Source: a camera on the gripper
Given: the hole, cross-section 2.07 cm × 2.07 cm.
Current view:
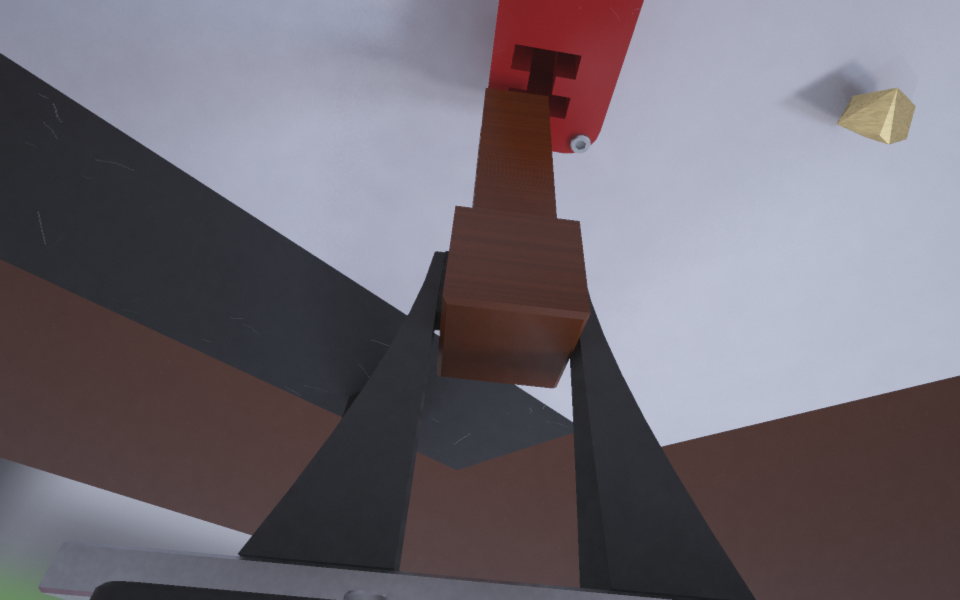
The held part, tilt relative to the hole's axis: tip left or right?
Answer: left
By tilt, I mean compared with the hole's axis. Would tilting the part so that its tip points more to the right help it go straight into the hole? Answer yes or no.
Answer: yes
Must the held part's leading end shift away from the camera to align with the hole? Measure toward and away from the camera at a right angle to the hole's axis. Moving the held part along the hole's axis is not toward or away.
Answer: no
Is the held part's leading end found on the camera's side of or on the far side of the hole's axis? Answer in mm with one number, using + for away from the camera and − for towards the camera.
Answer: 9.6
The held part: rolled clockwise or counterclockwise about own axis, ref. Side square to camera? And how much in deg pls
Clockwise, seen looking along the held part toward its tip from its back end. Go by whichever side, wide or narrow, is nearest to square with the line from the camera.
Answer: clockwise, 8°
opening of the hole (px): [541, 83]
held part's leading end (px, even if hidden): [512, 120]
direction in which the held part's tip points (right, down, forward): [0.06, -0.76, 0.65]
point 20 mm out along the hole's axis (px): [537, 114]
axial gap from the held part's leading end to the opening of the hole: 7.4 mm
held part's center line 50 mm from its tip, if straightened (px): [494, 218]
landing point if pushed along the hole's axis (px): [514, 108]
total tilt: 4°
